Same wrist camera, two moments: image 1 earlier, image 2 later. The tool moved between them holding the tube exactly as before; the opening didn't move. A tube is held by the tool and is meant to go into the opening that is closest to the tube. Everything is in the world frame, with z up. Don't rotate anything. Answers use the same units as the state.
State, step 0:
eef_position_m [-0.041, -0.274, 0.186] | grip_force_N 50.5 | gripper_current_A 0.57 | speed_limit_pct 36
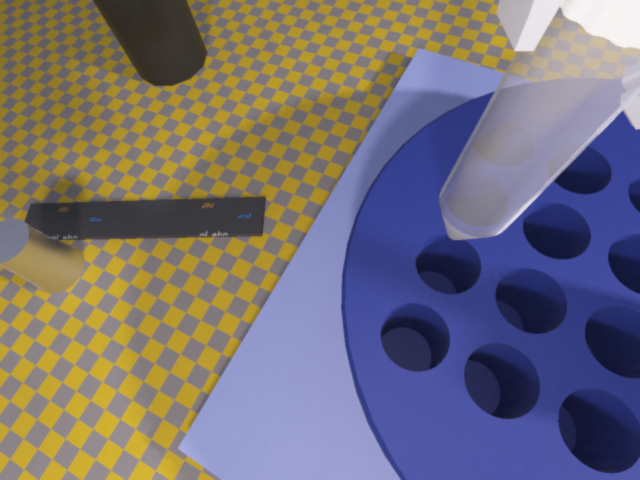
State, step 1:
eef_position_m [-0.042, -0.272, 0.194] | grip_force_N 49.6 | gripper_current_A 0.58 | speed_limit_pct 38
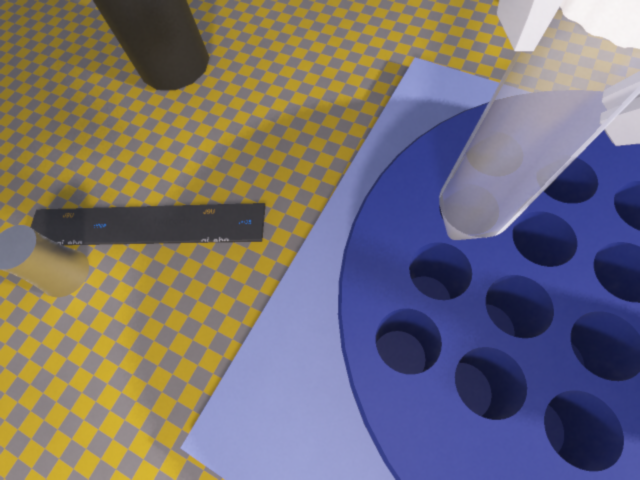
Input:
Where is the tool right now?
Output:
[-0.042, -0.272, 0.194]
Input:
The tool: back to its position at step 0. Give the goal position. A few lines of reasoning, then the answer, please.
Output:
Now at [-0.042, -0.272, 0.194]
Move by [0.001, -0.002, -0.008]
x: -0.042 + 0.001 = -0.041
y: -0.272 - 0.002 = -0.274
z: 0.194 - 0.008 = 0.186
So: [-0.041, -0.274, 0.186]
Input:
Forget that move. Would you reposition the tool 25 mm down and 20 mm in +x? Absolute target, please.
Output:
[-0.022, -0.272, 0.169]
